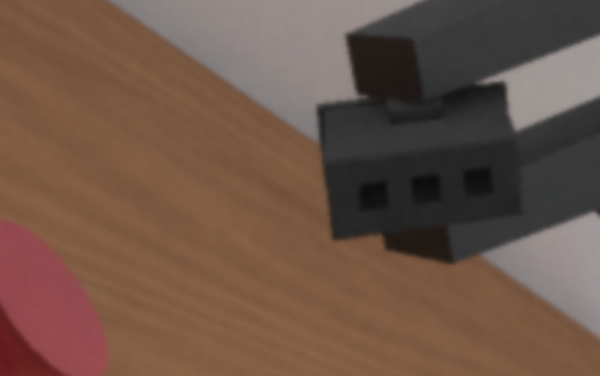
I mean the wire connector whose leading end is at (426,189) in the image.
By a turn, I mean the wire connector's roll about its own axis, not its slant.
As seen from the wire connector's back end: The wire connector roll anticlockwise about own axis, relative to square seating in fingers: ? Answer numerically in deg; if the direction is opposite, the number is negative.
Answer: 4.2
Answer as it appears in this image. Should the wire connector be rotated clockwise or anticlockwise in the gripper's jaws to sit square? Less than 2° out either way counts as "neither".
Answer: Anticlockwise
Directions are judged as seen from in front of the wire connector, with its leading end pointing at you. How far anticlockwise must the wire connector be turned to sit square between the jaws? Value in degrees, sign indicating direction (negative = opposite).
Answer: 4.2
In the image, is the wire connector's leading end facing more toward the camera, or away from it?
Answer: Toward
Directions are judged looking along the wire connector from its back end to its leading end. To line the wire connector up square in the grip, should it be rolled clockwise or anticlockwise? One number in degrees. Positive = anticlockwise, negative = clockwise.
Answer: -4.2
